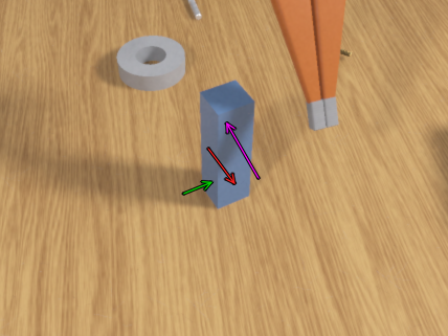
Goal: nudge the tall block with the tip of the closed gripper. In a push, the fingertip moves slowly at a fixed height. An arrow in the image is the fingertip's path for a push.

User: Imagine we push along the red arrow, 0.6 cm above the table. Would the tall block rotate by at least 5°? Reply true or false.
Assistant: true
